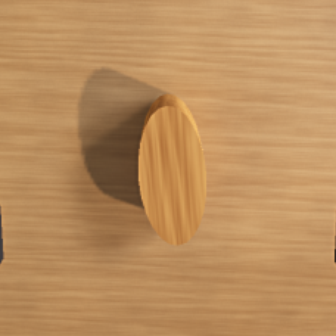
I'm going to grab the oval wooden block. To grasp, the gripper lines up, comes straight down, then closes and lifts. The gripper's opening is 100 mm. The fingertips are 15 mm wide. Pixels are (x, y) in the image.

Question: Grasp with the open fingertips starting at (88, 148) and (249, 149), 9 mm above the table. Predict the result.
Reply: It's held firmly, and lifts cleanly.
